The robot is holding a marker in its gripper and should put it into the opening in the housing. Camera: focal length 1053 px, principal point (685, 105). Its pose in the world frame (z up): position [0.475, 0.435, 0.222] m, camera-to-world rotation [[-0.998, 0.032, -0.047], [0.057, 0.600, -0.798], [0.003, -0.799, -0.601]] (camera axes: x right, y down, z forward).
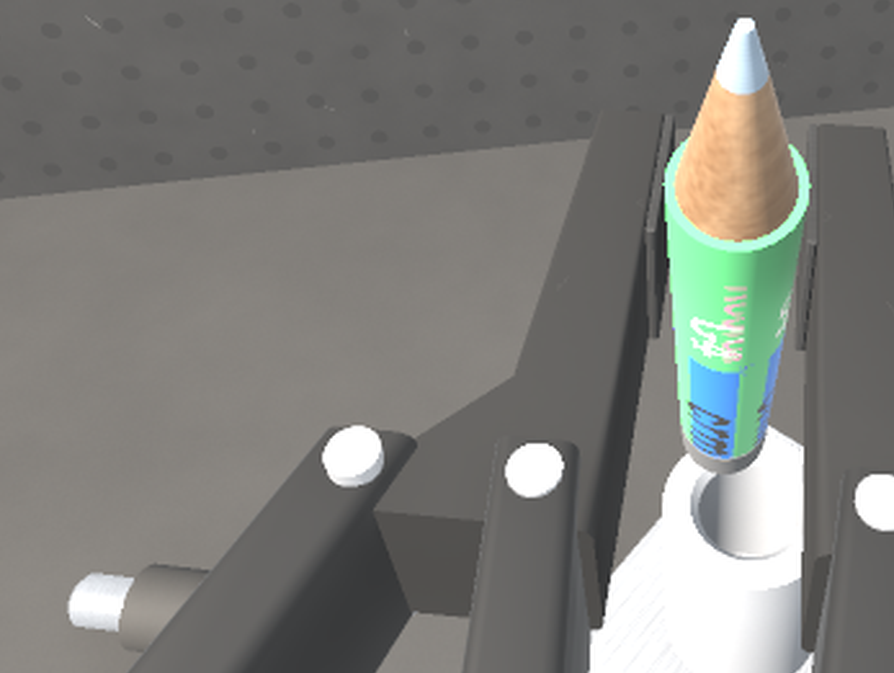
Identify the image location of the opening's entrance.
(749, 504)
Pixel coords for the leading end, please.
(723, 432)
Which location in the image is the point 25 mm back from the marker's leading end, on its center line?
(725, 392)
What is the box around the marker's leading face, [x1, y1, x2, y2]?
[687, 396, 760, 470]
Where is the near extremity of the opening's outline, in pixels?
(747, 552)
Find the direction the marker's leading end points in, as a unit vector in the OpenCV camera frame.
[0.02, 0.53, 0.85]
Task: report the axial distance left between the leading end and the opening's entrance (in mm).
13.6
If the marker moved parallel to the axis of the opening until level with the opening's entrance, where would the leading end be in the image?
(721, 475)
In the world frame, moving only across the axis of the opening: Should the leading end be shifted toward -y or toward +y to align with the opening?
+y
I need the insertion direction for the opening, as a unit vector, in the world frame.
[0.00, 0.00, -1.00]
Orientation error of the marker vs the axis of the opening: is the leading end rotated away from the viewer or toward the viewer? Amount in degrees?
21 degrees away
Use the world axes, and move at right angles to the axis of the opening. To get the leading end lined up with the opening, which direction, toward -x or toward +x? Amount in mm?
4.7 mm -x
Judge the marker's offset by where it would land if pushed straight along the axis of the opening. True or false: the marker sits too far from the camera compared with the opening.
True
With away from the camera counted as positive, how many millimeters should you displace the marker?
-5.7 mm
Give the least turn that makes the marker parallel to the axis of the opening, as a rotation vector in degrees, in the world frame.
[21, -2, 0]
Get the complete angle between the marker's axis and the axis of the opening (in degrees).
21
